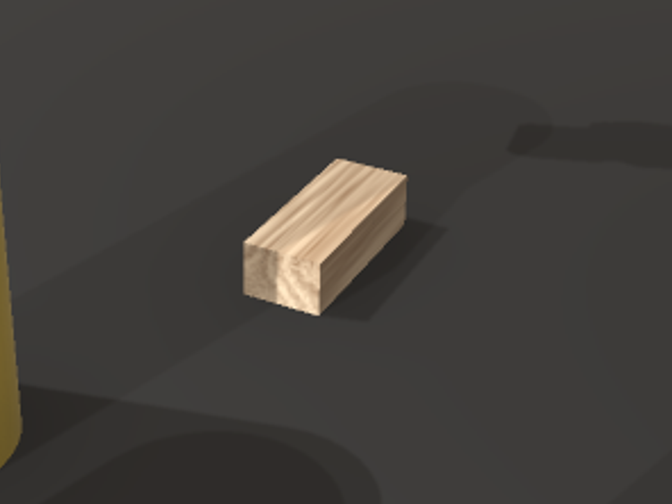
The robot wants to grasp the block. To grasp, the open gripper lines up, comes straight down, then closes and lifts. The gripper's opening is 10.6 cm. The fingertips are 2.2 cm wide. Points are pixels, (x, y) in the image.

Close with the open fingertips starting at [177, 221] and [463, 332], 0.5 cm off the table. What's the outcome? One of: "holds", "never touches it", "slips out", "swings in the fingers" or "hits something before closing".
holds
